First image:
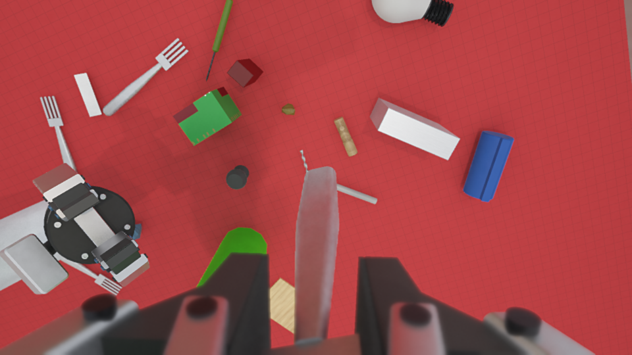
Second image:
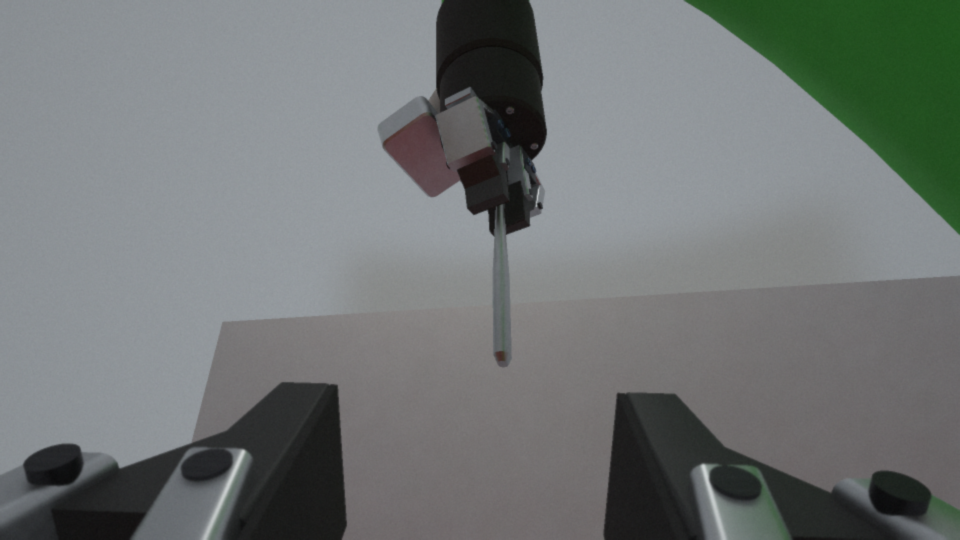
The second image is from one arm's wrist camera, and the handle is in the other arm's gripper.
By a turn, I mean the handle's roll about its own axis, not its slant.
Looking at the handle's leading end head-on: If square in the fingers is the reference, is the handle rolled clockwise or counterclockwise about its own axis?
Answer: Clockwise

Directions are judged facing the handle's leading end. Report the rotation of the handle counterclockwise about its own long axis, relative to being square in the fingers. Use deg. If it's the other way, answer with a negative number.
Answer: -15

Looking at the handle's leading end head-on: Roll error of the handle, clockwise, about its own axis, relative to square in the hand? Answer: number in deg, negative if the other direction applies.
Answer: 15
